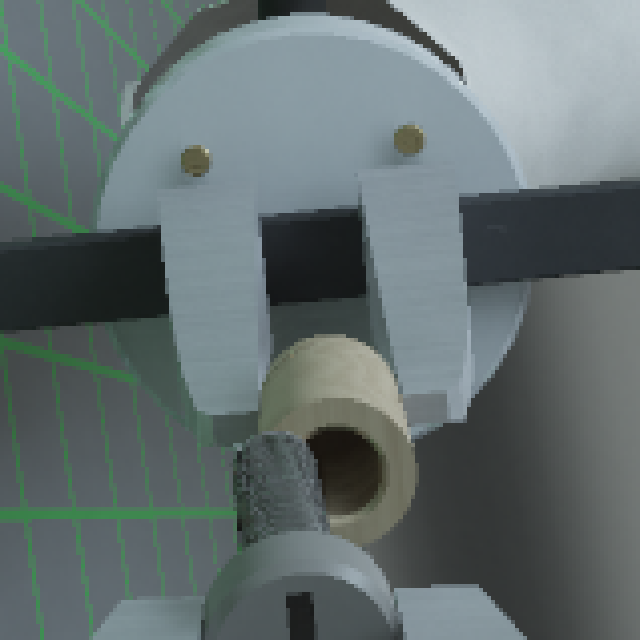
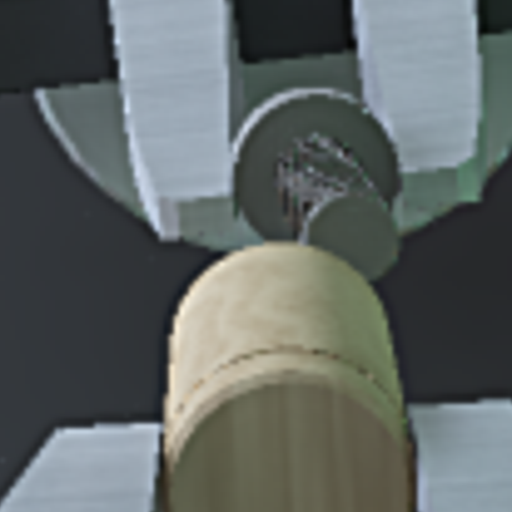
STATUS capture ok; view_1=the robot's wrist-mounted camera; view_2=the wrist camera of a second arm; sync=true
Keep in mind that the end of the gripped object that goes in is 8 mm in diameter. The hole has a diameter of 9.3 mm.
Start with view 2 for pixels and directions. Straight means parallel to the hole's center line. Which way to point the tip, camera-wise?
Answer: Away from the camera.

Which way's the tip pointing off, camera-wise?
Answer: Toward the camera.

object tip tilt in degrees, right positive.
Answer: 4

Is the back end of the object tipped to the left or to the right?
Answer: left

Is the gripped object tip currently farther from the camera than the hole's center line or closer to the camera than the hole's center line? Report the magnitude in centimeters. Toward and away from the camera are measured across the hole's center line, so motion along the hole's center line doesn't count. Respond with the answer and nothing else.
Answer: closer, 0.4 cm

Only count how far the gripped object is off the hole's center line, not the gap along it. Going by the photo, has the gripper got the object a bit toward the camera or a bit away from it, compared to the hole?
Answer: A bit toward the camera, 4 mm.
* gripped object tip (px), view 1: (273, 466)
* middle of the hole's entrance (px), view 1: (336, 474)
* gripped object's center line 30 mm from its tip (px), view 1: (299, 620)
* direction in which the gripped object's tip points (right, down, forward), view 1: [-0.10, -0.29, 0.95]
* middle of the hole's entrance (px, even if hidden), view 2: (281, 346)
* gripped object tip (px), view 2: (350, 241)
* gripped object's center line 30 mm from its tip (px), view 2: (316, 175)
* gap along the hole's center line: 1.0 cm
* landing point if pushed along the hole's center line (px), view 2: (357, 281)
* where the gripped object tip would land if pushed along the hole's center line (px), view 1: (273, 436)

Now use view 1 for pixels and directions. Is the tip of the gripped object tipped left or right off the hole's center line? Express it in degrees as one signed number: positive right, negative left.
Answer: -4

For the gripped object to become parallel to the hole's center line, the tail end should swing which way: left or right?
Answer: left

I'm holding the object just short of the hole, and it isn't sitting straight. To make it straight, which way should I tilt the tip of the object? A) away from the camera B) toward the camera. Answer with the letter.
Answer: A

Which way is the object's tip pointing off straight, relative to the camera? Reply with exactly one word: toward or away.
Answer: toward
